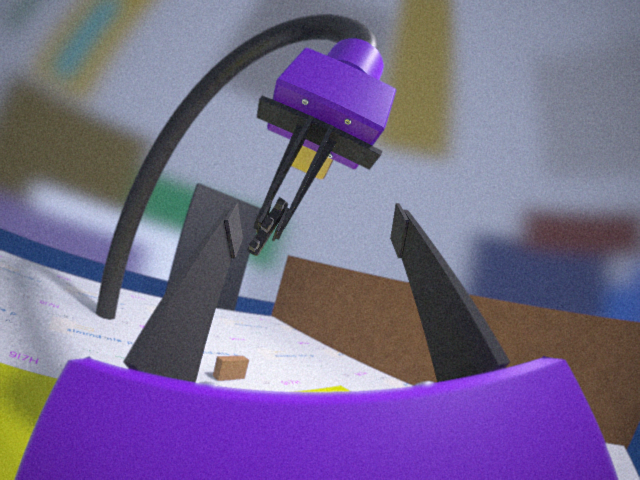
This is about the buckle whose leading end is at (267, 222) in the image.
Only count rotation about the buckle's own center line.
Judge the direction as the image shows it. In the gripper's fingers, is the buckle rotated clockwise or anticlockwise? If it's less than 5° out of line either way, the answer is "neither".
clockwise
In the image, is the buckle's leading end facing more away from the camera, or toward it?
toward
